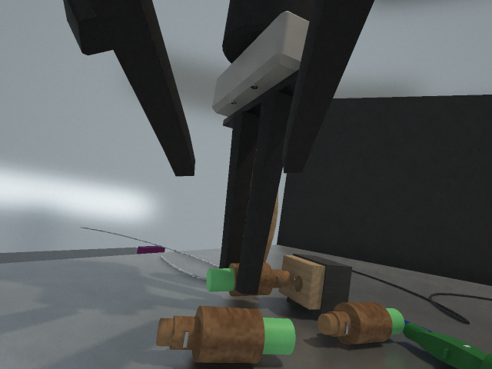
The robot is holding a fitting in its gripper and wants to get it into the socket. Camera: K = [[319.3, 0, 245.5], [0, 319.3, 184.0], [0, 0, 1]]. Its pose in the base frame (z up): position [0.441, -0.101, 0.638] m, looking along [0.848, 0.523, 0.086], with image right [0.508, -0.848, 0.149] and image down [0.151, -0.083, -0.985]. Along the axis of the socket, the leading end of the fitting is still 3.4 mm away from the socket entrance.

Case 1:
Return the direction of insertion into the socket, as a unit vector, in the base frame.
[0.82, -0.57, 0.00]

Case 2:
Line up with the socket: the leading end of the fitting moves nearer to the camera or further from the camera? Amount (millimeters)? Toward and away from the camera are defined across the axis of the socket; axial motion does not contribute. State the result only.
nearer, 7.6 mm

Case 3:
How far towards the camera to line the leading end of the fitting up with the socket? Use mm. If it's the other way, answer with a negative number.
7.6

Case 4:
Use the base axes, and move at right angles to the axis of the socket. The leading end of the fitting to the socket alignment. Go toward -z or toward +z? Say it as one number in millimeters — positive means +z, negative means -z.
-1.6

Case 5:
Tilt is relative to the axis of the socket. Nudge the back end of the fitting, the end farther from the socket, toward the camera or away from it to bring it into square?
Toward the camera

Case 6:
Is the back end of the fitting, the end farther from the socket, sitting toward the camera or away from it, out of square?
Away from it

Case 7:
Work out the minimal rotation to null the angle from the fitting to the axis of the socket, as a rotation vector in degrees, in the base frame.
[3, 5, 6]

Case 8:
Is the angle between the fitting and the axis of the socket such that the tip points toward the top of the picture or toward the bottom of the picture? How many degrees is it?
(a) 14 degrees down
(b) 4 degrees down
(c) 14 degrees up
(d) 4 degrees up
d

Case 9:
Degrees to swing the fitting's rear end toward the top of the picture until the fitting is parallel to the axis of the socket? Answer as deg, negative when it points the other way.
4
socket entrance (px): (298, 283)
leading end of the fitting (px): (287, 278)
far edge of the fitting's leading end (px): (284, 278)
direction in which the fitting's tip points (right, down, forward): [0.95, 0.07, 0.31]
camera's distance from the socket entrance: 22.9 cm
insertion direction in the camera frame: [0.90, 0.17, 0.40]
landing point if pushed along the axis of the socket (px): (291, 278)
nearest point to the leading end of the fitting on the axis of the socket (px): (293, 283)
